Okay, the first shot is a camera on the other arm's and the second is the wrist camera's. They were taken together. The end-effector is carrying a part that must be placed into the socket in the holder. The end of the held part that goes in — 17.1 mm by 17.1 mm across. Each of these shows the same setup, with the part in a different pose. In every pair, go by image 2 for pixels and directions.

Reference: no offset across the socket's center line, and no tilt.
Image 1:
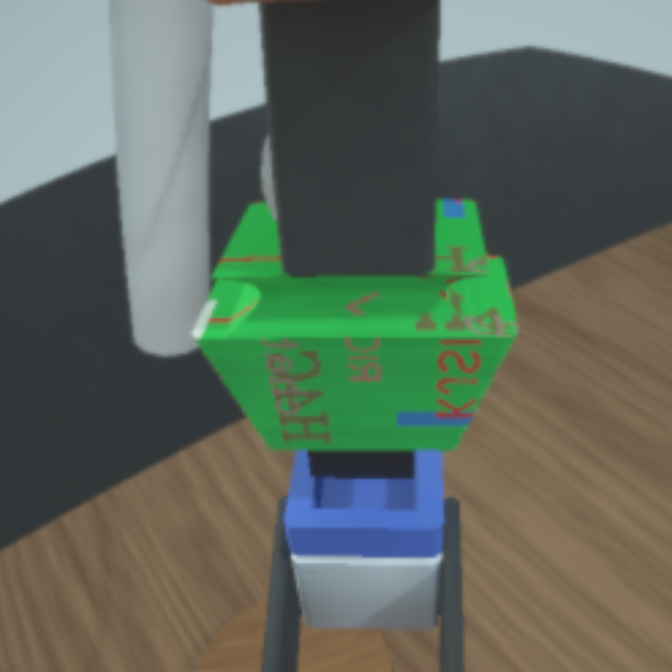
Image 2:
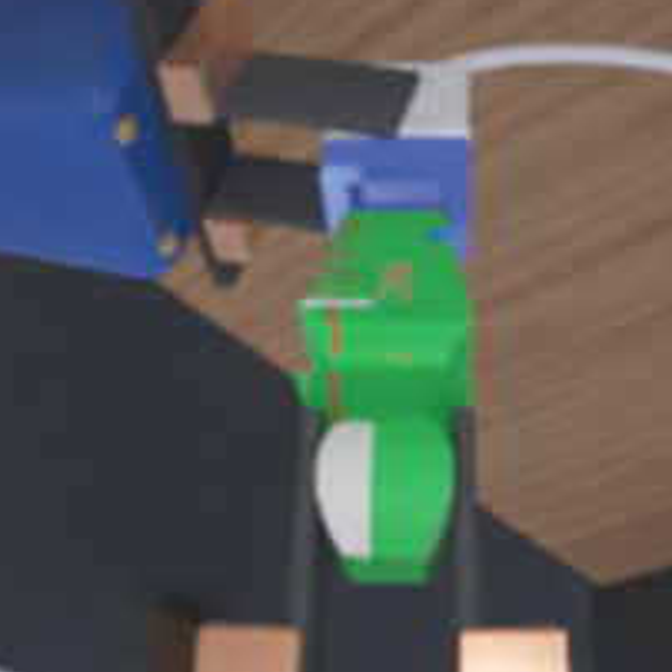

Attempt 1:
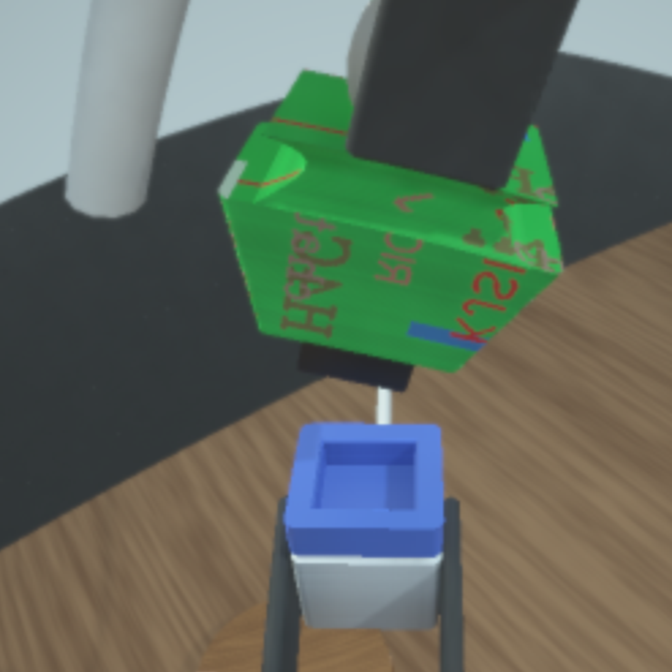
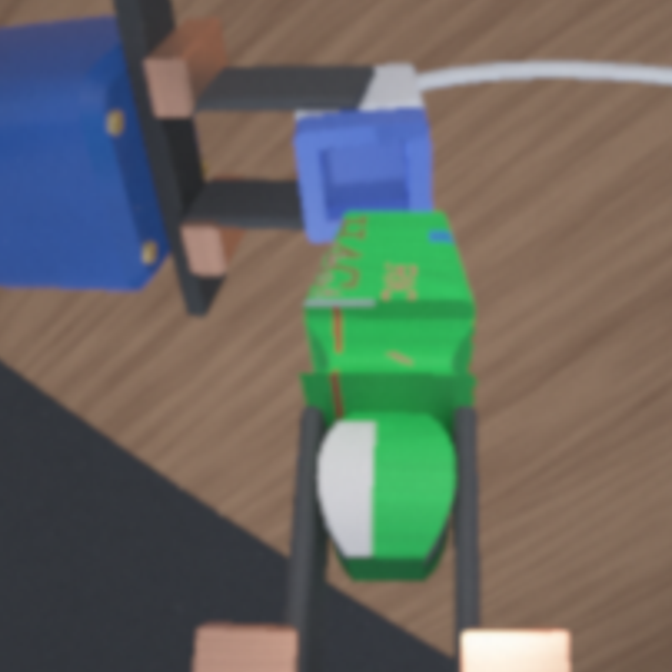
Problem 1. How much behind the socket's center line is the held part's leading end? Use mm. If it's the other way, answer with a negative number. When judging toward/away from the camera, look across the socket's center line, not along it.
-1

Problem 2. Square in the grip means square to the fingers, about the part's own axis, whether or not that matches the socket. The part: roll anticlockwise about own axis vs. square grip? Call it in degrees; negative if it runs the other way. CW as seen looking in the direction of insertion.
-2

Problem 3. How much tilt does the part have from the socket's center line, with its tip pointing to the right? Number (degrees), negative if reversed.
8

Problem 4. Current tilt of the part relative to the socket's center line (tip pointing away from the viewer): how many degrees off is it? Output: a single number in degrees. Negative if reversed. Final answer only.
-14

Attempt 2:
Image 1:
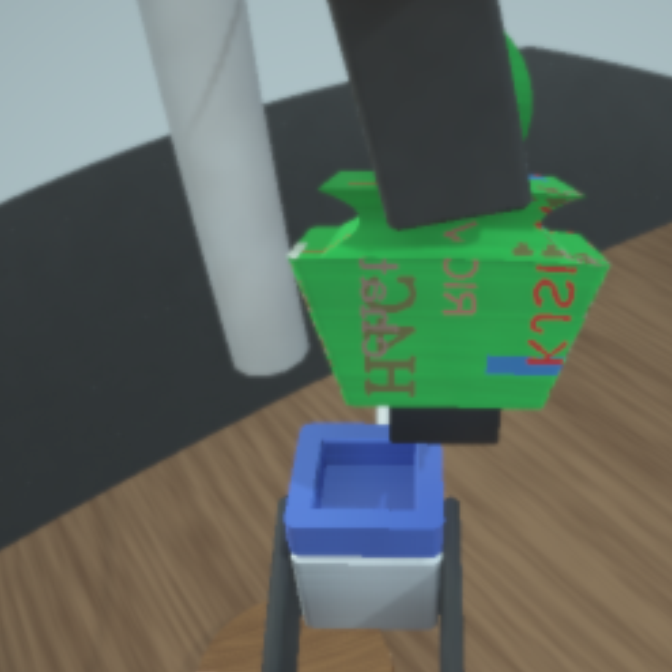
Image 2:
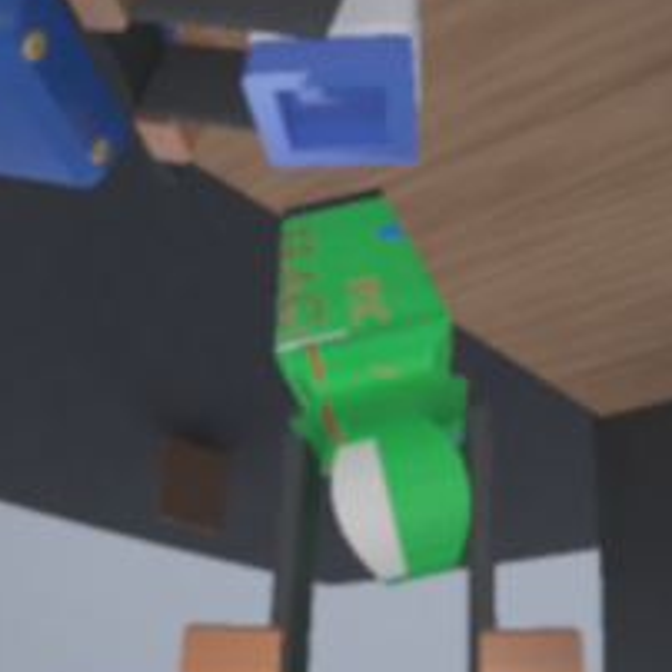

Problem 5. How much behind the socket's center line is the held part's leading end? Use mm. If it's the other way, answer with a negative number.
13

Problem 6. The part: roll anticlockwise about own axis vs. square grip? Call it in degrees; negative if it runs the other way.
0

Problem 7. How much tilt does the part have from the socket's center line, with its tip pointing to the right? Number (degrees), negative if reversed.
-14

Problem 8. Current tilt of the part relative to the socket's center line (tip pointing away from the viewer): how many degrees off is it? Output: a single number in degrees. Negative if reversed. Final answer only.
2

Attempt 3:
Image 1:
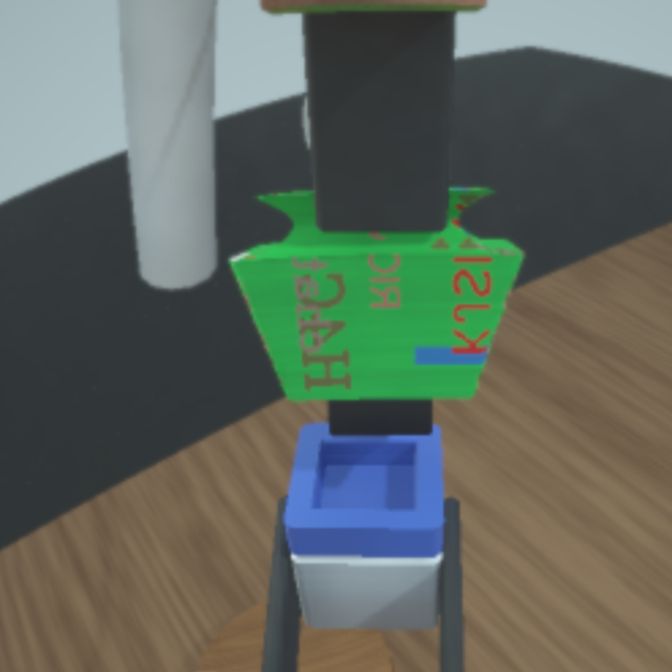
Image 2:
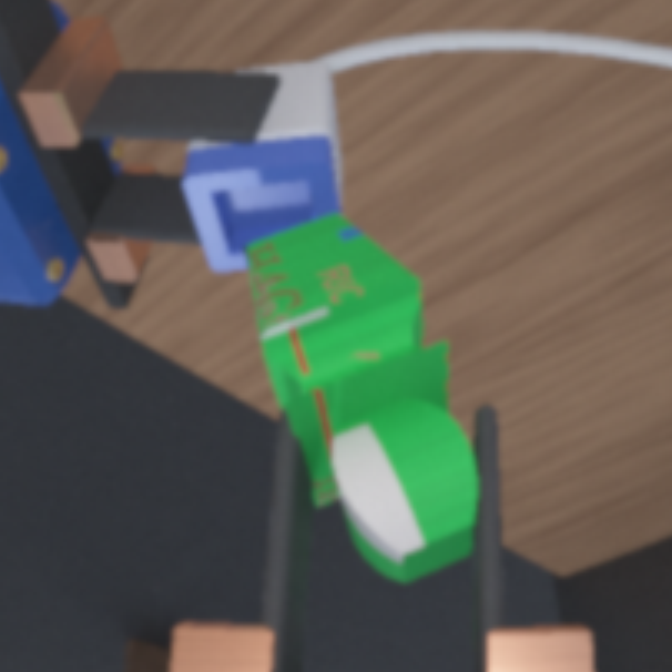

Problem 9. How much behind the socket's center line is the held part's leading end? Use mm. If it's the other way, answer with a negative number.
2

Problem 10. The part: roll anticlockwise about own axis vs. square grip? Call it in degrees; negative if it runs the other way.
0

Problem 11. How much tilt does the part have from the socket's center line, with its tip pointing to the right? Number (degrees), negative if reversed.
-19

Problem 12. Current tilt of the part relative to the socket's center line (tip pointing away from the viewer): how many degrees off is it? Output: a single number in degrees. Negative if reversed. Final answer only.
4

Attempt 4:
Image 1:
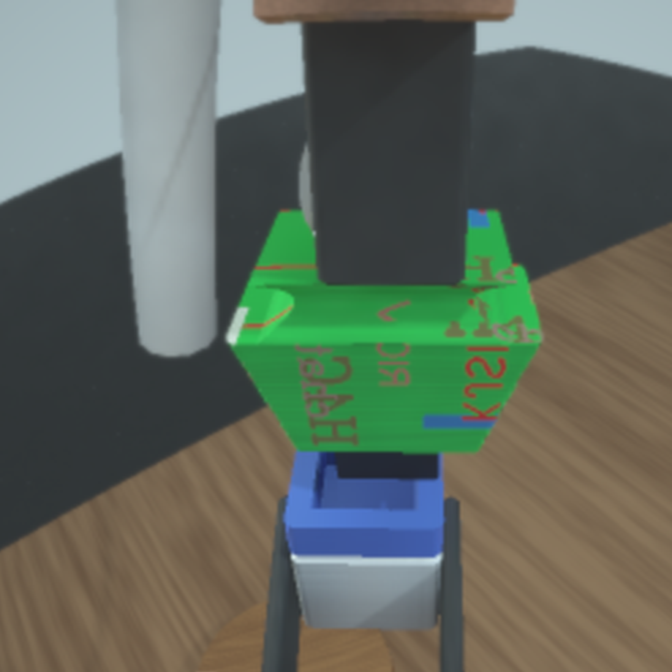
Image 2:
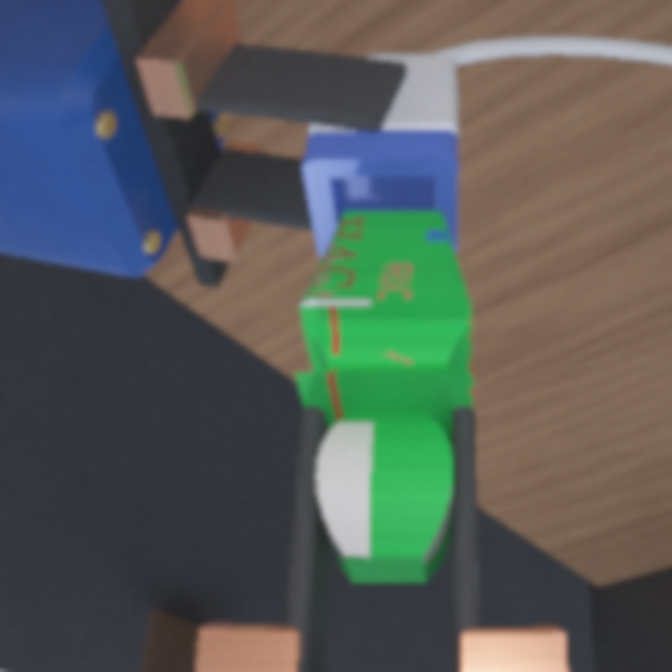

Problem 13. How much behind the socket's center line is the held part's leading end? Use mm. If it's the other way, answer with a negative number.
4

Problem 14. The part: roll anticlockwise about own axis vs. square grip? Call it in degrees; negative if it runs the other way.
0

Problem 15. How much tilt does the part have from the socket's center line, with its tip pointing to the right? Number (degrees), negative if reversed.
0

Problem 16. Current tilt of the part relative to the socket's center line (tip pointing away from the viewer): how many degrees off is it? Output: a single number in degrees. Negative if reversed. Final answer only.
0
